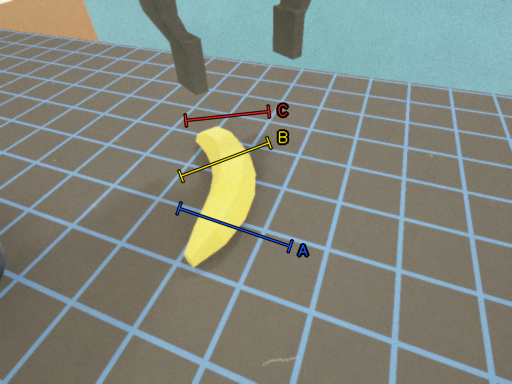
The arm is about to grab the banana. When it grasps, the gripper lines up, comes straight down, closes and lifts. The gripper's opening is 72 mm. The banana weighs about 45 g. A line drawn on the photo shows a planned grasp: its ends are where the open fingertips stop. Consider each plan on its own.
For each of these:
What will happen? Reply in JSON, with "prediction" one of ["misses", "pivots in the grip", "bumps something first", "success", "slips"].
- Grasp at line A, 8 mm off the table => {"prediction": "success"}
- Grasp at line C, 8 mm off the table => {"prediction": "misses"}
